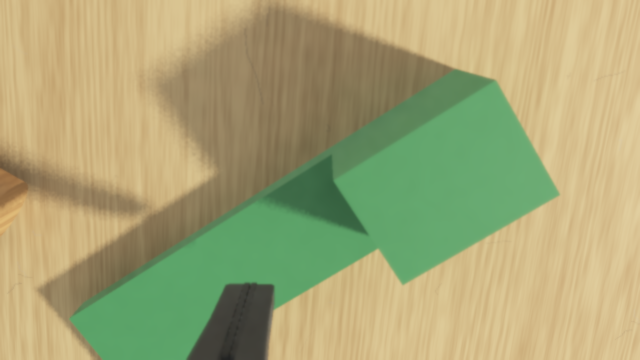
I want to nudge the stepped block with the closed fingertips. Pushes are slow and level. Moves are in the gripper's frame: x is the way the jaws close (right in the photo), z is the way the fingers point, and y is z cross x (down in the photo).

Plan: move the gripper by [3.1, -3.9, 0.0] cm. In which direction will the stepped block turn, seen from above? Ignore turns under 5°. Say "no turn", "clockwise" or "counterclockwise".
clockwise

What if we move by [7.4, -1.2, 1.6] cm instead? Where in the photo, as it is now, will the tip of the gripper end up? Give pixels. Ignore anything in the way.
[531, 229]
